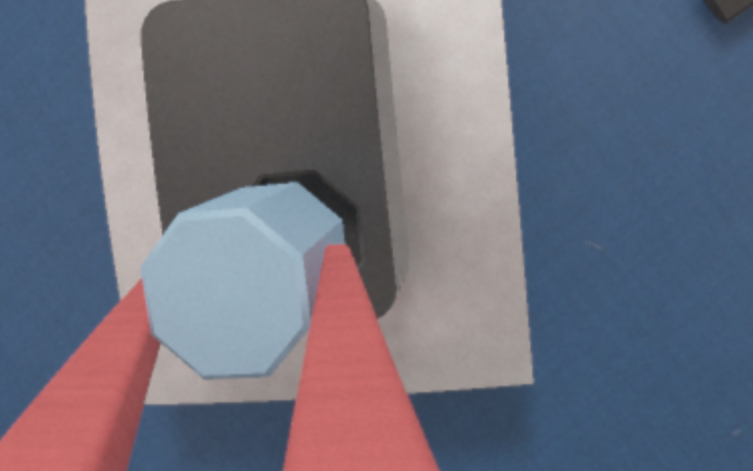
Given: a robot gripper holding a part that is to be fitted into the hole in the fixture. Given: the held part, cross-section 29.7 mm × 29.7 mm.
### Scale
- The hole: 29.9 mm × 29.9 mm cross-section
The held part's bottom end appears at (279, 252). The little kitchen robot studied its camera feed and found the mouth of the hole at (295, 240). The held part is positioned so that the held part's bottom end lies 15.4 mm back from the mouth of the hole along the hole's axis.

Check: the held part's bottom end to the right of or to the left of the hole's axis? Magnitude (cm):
0.00 cm
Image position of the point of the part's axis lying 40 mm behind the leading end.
(222, 297)
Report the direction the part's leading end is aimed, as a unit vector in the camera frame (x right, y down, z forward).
[0.01, -0.12, 0.99]
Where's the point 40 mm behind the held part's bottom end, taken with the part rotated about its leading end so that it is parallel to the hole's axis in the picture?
(222, 298)
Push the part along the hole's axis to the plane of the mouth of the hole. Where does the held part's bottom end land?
(295, 240)
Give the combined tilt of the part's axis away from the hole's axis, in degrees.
0 deg
